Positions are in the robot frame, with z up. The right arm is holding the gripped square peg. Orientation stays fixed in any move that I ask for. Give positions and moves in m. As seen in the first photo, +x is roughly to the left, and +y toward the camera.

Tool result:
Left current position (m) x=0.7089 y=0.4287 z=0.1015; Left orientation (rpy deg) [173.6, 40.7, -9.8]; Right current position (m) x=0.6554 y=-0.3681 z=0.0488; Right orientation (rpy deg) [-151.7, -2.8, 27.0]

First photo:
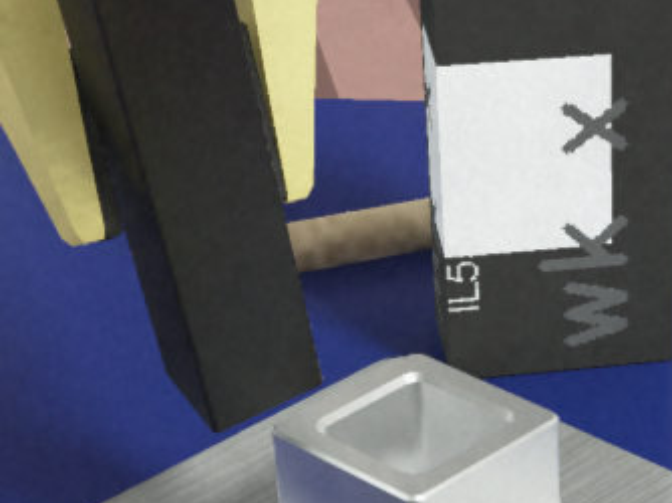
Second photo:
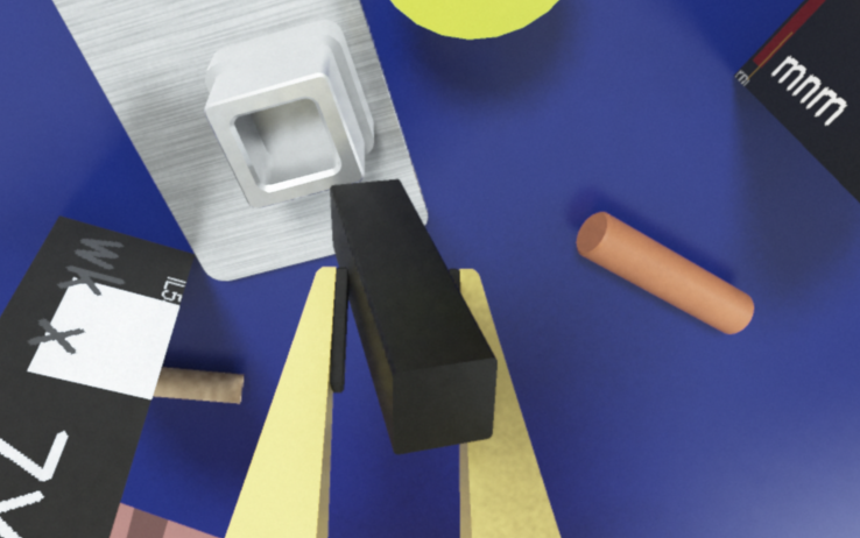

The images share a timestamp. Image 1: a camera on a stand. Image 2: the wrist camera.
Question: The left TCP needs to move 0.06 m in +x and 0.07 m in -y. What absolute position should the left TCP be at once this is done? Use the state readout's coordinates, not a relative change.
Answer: x=0.7689 y=0.3587 z=0.1015
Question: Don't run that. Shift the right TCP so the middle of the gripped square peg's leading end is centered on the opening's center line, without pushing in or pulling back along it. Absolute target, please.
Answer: x=0.6371 y=-0.3635 z=0.0488
